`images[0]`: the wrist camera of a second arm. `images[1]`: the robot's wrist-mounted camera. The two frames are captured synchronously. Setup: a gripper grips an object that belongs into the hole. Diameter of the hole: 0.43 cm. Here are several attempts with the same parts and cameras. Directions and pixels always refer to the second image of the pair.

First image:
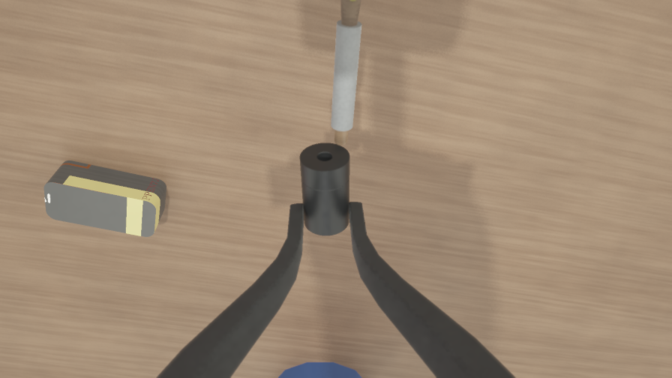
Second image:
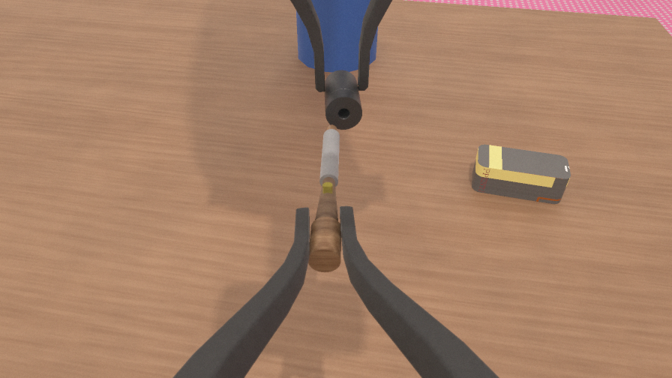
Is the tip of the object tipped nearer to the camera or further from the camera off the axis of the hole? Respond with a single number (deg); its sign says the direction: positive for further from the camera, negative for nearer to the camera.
0
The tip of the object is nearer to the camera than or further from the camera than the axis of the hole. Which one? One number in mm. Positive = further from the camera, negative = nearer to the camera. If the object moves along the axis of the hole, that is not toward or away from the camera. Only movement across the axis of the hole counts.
+5.4
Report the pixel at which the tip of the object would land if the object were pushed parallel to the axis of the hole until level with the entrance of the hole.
(331, 127)

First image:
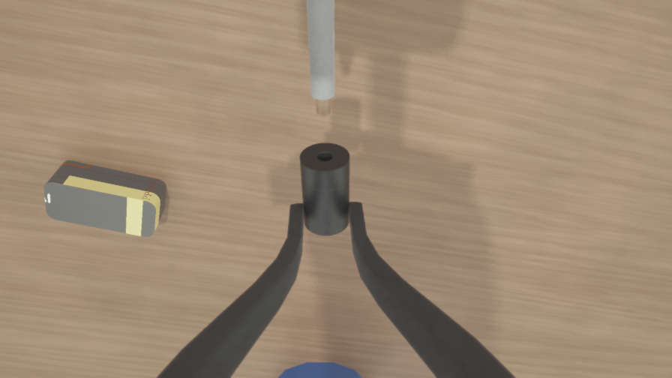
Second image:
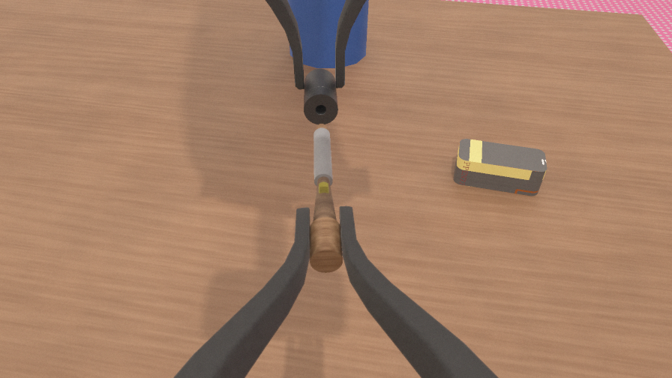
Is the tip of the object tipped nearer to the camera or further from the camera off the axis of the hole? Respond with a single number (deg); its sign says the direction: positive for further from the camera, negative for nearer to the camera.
0
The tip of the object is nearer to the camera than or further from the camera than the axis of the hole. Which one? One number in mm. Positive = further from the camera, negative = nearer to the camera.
0.0
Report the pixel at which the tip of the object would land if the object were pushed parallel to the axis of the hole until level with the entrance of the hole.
(320, 109)

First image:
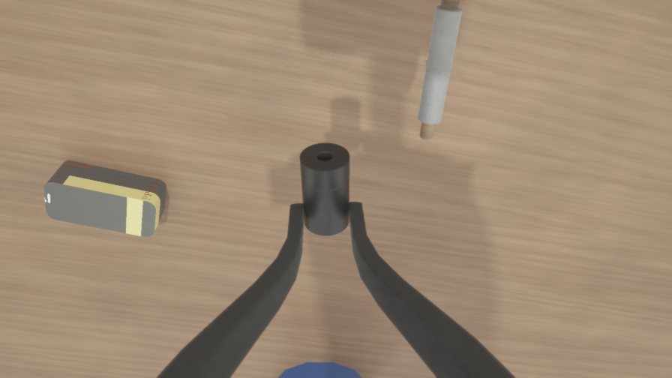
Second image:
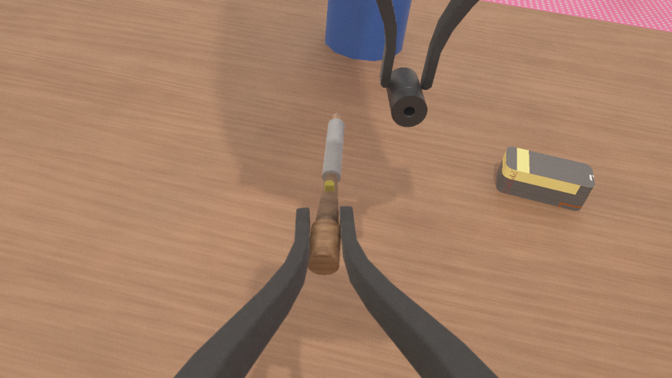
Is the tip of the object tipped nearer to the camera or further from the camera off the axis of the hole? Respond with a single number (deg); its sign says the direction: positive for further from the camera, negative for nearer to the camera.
-3
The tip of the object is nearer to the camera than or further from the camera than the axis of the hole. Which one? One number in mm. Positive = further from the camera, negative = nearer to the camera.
-5.7
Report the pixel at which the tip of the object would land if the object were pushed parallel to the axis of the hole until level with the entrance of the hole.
(337, 109)
